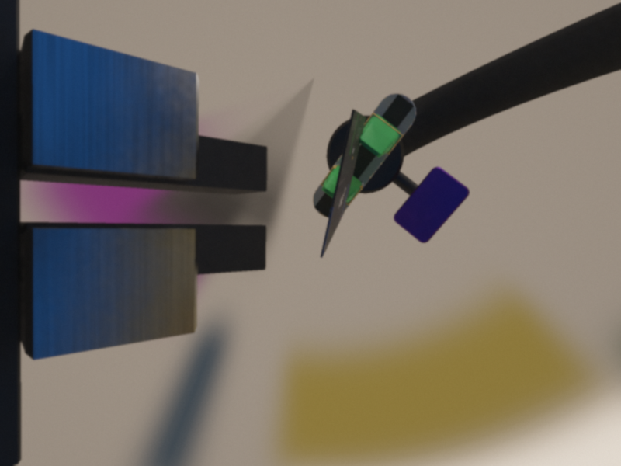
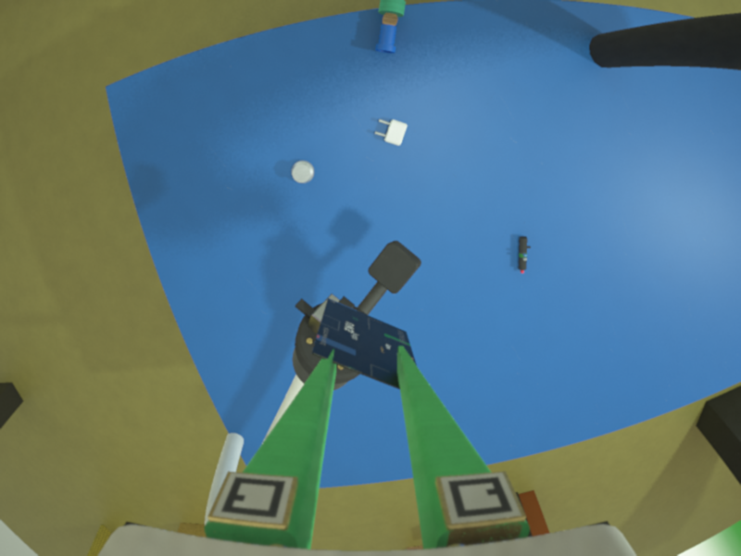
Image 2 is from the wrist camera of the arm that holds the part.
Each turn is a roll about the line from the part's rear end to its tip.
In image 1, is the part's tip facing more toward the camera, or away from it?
toward

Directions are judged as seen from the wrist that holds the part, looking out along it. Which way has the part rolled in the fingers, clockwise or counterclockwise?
clockwise

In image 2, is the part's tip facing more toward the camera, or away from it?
away
